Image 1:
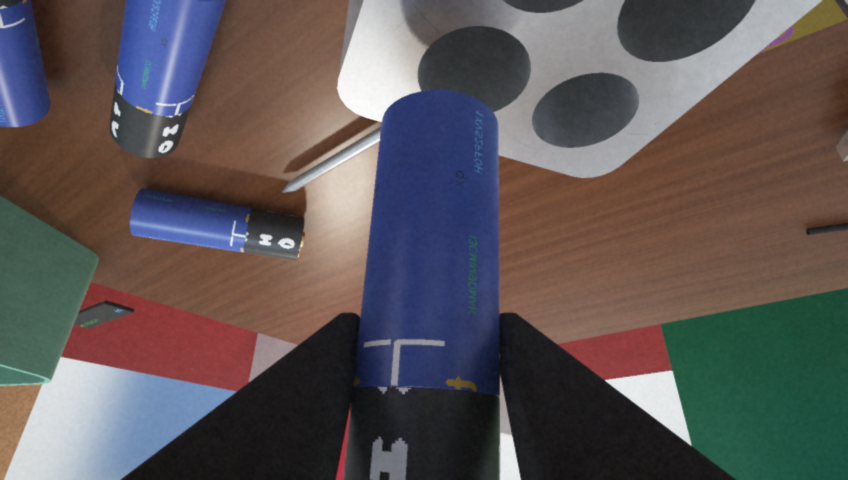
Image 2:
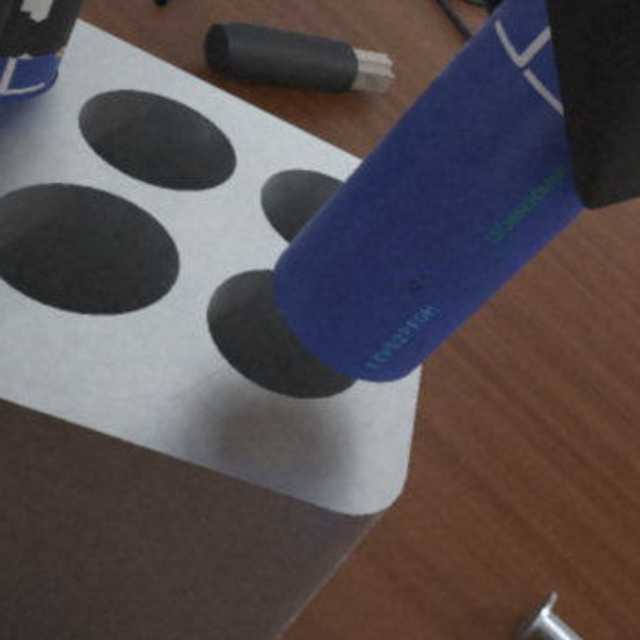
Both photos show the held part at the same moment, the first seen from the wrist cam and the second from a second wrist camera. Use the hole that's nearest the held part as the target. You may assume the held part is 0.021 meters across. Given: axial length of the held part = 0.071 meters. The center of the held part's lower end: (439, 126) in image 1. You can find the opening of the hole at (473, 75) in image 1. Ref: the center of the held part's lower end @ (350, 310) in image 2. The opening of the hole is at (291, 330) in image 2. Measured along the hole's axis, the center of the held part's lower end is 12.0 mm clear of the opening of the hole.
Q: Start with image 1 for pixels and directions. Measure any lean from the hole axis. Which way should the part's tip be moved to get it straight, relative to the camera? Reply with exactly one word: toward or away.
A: away
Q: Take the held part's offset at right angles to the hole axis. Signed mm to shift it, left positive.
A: -6.7 mm
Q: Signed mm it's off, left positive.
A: 6.7 mm
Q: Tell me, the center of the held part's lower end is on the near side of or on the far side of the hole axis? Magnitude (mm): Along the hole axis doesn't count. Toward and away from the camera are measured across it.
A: far side, 0.5 mm
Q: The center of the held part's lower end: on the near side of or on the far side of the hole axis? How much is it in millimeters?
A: far side, 0.5 mm
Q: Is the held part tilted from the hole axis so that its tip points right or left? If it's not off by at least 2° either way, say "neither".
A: right
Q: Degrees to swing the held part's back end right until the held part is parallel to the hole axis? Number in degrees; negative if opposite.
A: 4
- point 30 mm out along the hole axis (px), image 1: (482, 206)
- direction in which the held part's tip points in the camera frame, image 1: [0.05, -0.92, 0.38]
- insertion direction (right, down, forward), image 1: [0.00, -0.86, 0.50]
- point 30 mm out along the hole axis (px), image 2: (399, 163)
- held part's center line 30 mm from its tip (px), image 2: (510, 144)
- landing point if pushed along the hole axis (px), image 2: (308, 372)
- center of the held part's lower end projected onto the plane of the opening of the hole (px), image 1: (438, 80)
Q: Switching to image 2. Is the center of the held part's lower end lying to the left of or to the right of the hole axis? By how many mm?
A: right, 4.7 mm
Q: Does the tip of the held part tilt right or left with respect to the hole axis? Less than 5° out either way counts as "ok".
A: left
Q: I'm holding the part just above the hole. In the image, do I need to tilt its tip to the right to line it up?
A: Yes
